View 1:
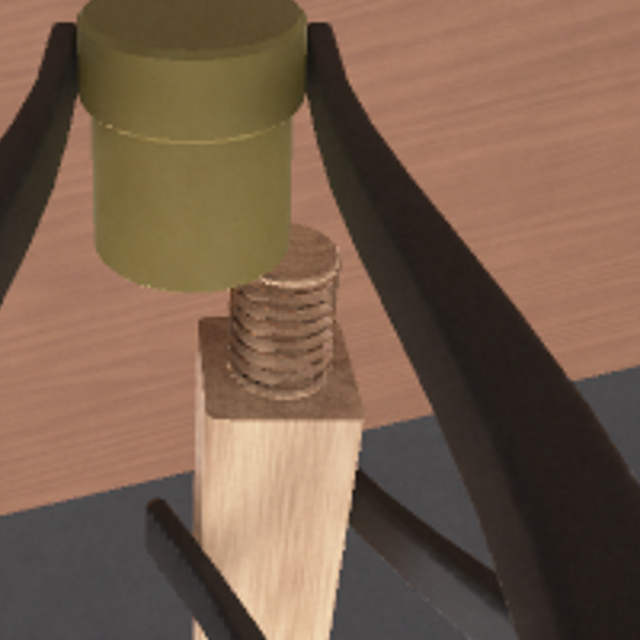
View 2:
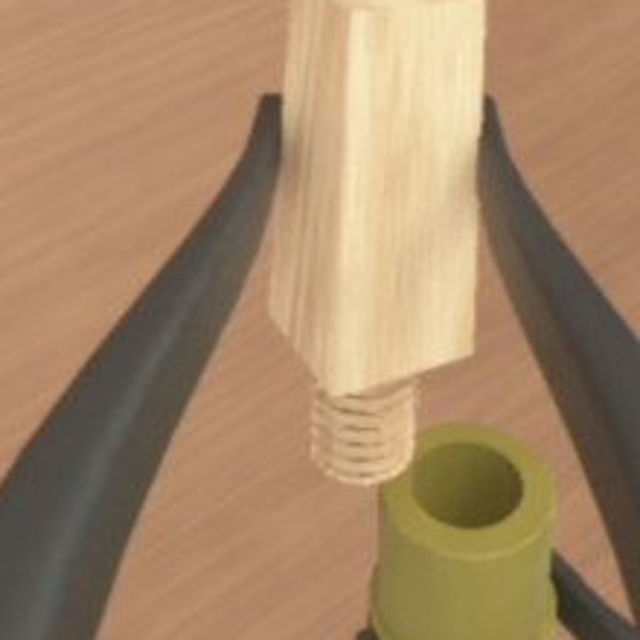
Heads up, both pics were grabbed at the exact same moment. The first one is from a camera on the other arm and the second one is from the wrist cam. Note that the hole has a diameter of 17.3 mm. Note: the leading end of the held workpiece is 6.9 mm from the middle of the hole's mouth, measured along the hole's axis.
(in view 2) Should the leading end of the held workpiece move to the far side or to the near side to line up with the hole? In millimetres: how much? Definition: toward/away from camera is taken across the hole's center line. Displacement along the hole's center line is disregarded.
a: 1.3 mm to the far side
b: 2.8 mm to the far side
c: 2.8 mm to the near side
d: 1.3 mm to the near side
a
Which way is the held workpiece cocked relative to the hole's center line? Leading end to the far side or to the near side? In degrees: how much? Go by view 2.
Near side, 3 degrees
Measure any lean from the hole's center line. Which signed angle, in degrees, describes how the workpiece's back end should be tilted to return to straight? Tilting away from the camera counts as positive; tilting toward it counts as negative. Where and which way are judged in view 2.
-3°
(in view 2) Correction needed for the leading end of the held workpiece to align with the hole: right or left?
Right
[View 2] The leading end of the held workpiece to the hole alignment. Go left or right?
Right
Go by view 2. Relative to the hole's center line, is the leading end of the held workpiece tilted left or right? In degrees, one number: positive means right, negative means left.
-2
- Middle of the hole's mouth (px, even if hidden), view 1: (191, 237)
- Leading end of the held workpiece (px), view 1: (287, 249)
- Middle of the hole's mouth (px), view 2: (466, 483)
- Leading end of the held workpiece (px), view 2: (362, 448)
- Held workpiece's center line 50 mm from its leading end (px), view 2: (378, 137)
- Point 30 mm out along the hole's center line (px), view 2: (475, 313)
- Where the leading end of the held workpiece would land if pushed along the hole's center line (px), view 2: (361, 485)
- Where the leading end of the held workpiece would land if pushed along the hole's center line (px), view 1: (288, 207)
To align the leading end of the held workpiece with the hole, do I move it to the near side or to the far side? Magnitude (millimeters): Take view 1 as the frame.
Near side, 8.7 mm
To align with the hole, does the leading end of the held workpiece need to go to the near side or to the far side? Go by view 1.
Near side
